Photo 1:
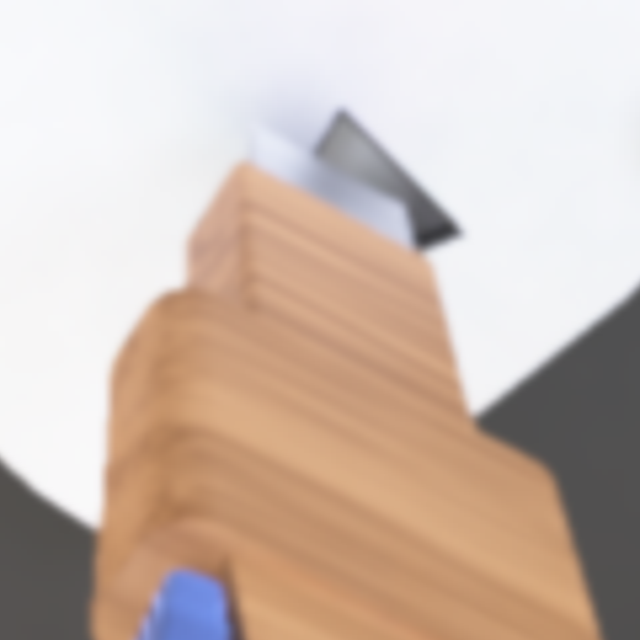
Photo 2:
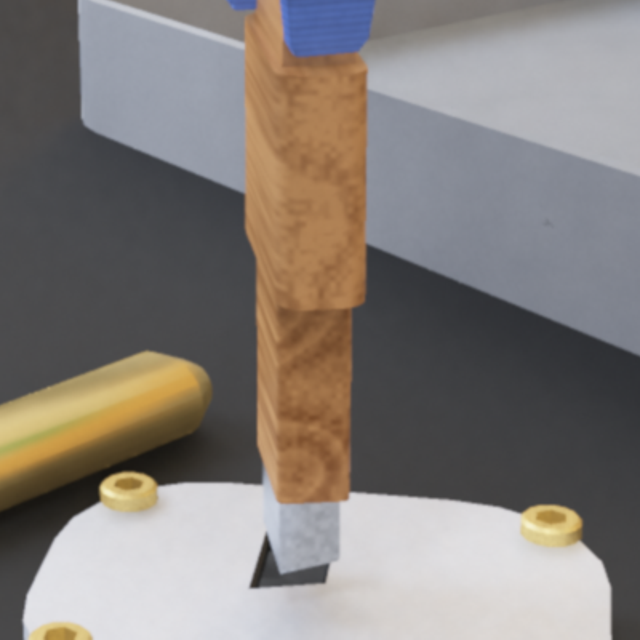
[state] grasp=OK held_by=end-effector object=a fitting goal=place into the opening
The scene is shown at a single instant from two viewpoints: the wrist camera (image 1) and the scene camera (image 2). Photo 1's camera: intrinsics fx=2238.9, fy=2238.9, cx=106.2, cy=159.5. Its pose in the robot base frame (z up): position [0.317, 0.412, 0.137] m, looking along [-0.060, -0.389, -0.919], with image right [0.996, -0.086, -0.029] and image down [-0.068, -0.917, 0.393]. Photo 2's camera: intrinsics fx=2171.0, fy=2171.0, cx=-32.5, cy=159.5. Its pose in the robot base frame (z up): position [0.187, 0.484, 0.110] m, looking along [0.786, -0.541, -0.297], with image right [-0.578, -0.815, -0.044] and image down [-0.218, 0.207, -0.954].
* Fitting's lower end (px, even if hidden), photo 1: (303, 200)
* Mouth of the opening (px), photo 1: (363, 206)
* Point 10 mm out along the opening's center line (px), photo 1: (376, 277)
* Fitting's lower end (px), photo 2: (302, 546)
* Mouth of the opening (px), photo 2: (293, 562)
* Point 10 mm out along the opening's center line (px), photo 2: (293, 467)
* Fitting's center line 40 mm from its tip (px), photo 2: (303, 138)
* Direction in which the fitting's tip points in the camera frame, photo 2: [0.04, 0.95, 0.30]
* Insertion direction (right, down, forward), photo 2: [0.04, 0.95, 0.30]
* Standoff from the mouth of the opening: 4 mm
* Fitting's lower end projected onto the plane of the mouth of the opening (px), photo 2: (302, 585)
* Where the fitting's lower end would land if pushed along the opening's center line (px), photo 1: (299, 173)

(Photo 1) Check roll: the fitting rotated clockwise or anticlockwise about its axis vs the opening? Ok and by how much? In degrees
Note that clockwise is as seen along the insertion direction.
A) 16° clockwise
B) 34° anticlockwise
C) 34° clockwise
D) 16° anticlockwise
D

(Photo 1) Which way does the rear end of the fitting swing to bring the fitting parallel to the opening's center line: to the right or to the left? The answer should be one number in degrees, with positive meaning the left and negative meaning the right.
0

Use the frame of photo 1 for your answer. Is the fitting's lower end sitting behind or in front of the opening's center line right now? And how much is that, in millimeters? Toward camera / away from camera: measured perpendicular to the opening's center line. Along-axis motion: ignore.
In front, 3 mm

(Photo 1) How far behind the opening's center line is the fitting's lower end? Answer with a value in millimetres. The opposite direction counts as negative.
-3
